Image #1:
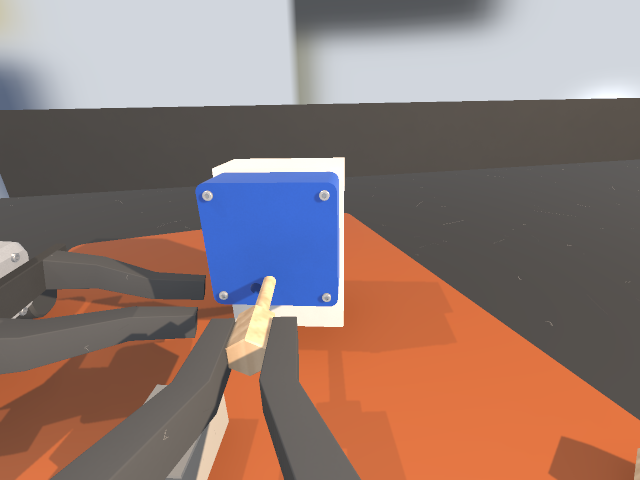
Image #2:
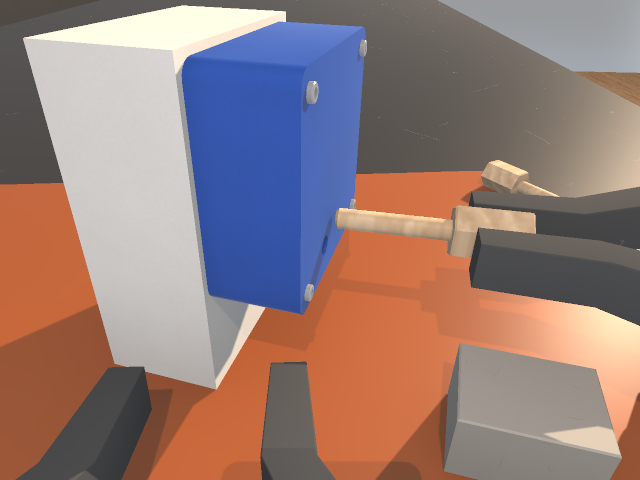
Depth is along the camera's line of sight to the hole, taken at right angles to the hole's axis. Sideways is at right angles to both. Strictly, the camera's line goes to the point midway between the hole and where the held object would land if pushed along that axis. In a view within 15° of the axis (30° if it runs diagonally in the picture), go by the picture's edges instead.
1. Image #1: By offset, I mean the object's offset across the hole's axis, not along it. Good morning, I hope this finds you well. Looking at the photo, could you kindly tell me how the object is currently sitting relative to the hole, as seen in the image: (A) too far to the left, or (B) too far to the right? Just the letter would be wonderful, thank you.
B

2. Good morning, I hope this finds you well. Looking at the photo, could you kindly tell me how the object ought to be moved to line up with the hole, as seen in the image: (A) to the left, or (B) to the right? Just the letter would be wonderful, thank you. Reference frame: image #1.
A

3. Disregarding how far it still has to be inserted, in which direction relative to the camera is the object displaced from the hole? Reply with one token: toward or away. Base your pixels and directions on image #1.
toward

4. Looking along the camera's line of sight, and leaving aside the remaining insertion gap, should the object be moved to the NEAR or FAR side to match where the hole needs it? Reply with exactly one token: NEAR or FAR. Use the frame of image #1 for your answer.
FAR

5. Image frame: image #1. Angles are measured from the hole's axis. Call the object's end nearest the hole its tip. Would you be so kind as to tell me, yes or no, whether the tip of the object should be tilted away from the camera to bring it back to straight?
No

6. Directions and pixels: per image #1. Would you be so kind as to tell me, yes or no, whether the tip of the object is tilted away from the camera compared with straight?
Yes

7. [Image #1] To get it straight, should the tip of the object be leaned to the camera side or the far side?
Lean it 3° to the camera side.

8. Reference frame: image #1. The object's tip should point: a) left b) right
b
